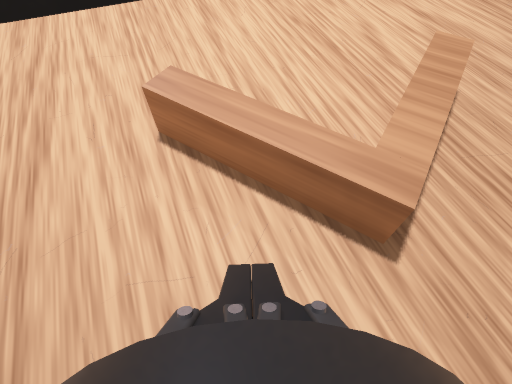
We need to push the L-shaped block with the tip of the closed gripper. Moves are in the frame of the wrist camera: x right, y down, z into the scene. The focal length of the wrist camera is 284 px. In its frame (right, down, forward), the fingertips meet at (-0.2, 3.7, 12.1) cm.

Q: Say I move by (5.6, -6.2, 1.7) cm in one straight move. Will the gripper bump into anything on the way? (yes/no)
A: yes

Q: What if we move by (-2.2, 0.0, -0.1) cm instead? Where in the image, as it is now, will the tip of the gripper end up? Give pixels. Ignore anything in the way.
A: (199, 279)

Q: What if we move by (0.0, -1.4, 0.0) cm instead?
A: (251, 245)
